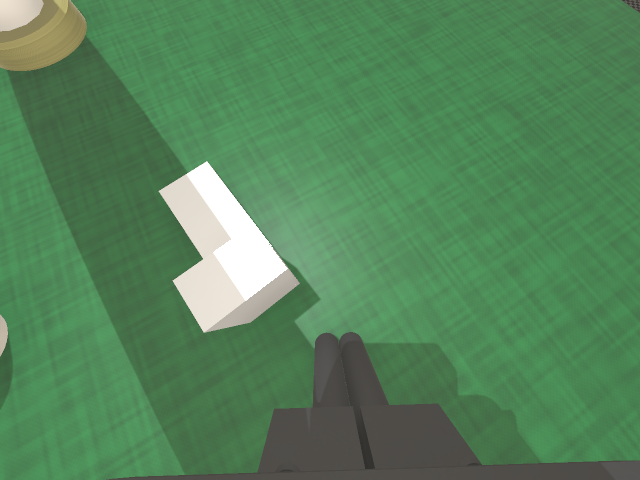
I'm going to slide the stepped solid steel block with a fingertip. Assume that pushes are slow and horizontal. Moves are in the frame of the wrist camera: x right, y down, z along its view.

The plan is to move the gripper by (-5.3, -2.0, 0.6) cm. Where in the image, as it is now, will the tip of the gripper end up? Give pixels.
(252, 307)

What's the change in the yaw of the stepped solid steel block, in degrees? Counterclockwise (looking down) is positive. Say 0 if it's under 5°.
-18

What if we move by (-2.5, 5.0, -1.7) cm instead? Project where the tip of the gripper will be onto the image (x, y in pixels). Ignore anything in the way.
(293, 455)
